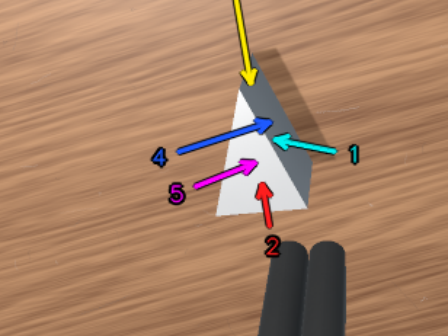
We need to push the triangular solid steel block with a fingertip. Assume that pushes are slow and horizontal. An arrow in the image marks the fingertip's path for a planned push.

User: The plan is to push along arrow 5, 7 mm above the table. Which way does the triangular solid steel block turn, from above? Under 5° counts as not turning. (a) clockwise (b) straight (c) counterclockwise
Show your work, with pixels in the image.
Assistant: The push goes from [195, 186] to [254, 163].
In the image, it goes mostly right.
The center of mass is at [260, 150]. Projected to the push's height, it's at [263, 137].
The push's line passes below the center of mass.
Pushing right, below the center of mass, turns it counterclockwise.
Answer: c
